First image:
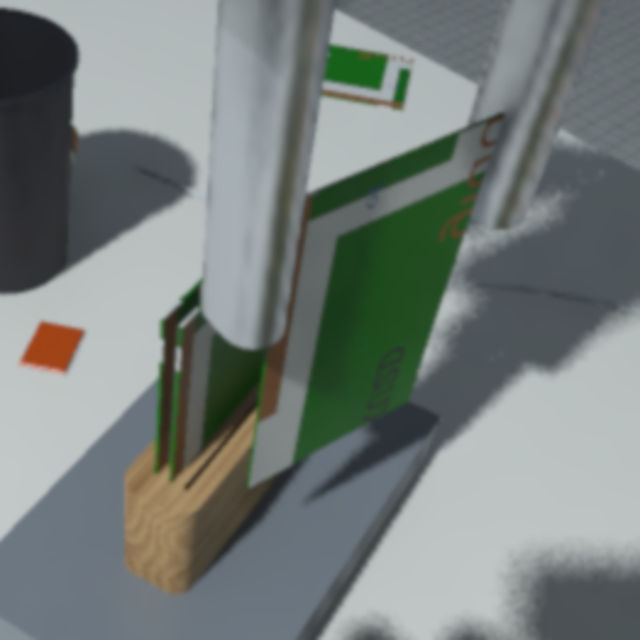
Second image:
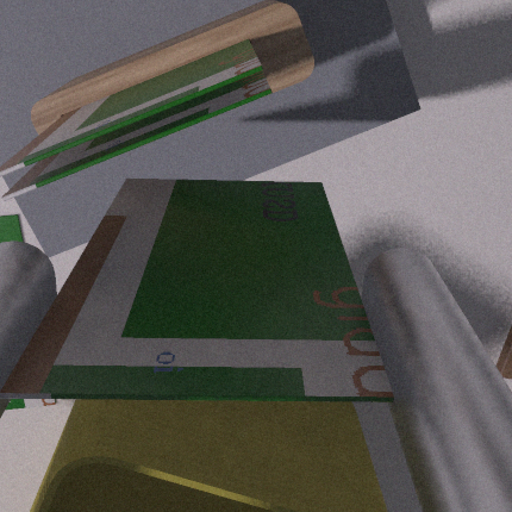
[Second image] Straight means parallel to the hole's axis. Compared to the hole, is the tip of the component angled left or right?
Right.
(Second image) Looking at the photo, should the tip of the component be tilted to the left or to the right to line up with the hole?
To the left.
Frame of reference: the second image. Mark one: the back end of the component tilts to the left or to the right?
left
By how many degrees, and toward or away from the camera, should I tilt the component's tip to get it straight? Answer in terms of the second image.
1.8 degrees, away from the camera.
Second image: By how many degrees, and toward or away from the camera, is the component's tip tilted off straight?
1.8 degrees, toward the camera.
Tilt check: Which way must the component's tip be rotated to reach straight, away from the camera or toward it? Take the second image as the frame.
The tip must be rotated 1.8° away from the camera.
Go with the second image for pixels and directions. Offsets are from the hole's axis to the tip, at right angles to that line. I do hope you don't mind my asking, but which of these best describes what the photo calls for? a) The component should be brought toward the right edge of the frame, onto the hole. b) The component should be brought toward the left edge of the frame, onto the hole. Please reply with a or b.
b
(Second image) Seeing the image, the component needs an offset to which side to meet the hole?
The left
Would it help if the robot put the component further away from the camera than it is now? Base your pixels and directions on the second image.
No
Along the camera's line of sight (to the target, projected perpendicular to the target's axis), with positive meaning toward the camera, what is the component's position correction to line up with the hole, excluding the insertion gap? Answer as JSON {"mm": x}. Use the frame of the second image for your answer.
{"mm": 16.9}
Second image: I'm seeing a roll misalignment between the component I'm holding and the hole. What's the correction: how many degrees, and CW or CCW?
23.2° CCW
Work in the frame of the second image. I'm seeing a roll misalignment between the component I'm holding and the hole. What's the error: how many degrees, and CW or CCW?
23.2° CW
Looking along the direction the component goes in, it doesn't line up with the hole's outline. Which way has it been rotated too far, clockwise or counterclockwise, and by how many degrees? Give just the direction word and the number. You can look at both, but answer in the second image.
clockwise 23.2
